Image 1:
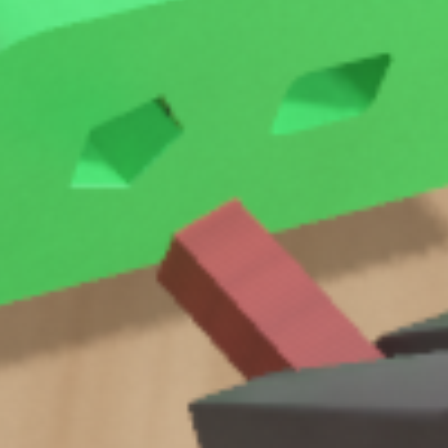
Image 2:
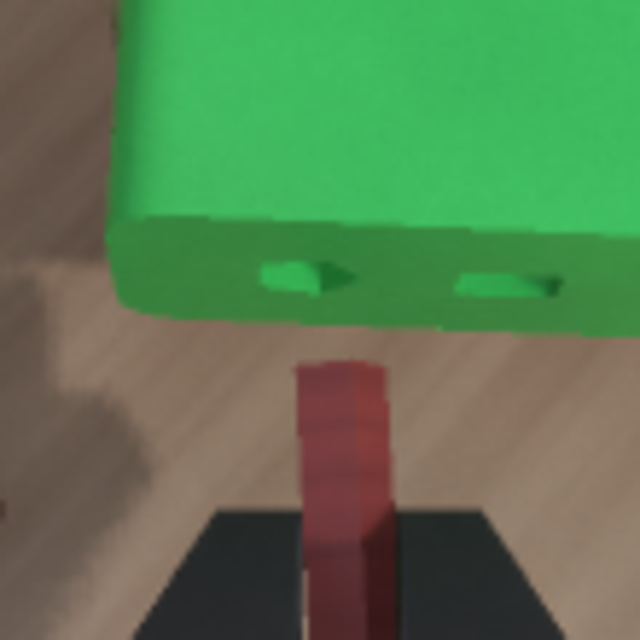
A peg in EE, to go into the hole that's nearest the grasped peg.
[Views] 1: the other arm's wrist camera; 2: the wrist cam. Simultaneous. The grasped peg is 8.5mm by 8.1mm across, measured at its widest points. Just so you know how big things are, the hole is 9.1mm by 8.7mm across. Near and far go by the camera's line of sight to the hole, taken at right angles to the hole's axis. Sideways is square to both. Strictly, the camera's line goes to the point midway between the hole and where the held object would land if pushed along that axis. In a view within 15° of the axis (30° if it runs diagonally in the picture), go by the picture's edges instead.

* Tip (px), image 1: (204, 240)
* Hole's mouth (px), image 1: (127, 146)
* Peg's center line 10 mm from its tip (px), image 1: (293, 338)
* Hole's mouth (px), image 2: (306, 277)
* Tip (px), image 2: (336, 368)
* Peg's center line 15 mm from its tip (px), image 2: (345, 537)
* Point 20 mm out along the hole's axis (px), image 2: (298, 501)
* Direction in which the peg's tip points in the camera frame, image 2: [-0.05, -0.97, 0.22]
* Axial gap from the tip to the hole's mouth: 7.1 mm
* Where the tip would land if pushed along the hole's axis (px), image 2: (338, 292)
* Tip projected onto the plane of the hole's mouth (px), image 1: (148, 176)

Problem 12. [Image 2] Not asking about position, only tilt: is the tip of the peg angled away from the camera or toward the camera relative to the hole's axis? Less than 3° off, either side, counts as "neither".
Toward

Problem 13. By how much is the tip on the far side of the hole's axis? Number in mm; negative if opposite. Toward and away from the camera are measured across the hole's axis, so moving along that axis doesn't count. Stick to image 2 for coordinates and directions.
4.1

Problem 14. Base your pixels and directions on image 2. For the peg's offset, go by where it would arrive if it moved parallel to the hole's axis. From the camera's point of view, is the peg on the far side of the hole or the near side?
The far side

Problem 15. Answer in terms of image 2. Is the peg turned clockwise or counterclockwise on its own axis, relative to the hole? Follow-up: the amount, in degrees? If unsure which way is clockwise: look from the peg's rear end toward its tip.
4° counterclockwise
